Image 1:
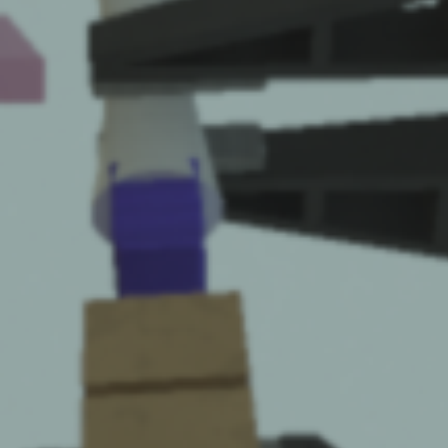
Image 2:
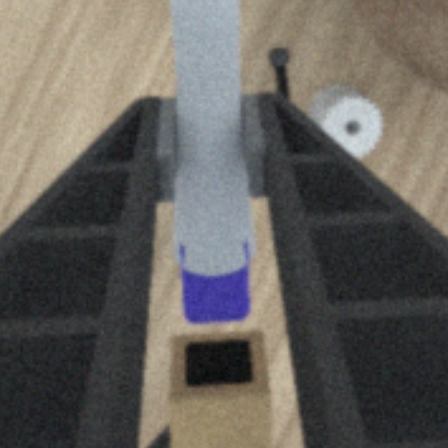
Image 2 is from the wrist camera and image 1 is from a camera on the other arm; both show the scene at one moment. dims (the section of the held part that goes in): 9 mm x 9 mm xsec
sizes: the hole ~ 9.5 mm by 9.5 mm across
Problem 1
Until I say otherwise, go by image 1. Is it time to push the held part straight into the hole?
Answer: Yes. It's lined up and straight, so push it straight in.
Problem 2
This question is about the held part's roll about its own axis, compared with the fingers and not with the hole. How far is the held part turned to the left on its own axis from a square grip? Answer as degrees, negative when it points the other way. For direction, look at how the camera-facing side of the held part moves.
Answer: 0
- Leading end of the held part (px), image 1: [160, 276]
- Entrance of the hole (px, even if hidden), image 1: [164, 346]
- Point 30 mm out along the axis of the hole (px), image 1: [152, 140]
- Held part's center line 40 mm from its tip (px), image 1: [145, 38]
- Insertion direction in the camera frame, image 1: [0.08, 0.67, -0.74]
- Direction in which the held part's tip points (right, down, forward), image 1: [0.08, 0.67, -0.73]
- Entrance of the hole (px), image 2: [218, 362]
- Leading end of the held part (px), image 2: [216, 305]
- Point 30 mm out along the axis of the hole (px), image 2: [211, 168]
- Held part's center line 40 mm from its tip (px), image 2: [205, 30]
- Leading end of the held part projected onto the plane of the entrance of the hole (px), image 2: [218, 362]
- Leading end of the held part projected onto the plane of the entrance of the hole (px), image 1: [164, 346]
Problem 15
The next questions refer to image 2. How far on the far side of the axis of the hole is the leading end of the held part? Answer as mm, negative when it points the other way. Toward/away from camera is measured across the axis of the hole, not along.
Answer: 0
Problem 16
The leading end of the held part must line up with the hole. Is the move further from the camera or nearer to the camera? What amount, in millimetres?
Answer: 0 mm
